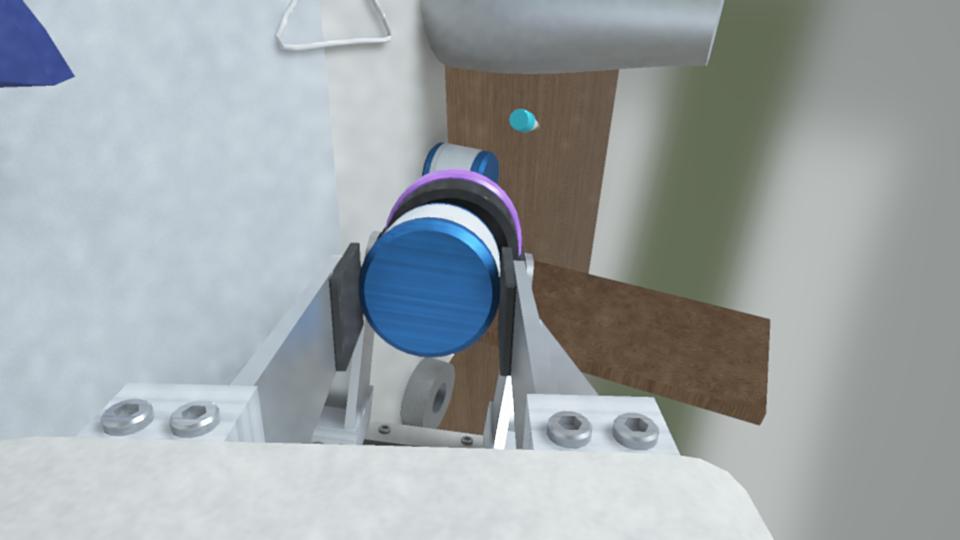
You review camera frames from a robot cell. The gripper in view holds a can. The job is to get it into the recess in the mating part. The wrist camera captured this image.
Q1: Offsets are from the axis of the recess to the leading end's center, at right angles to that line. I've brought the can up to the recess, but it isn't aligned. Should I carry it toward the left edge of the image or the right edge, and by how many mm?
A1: The right edge, 2.5 mm
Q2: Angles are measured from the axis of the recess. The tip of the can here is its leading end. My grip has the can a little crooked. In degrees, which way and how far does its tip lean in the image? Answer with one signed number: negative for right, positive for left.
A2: -2°
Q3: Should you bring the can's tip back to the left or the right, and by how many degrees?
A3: The left, 2°
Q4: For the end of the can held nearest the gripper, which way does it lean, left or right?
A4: left
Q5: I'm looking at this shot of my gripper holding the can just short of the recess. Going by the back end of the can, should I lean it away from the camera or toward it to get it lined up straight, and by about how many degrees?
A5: Away from the camera, 5°
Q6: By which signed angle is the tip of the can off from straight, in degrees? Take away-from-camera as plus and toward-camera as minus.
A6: +5°
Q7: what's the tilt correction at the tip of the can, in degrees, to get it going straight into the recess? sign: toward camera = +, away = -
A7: +5°
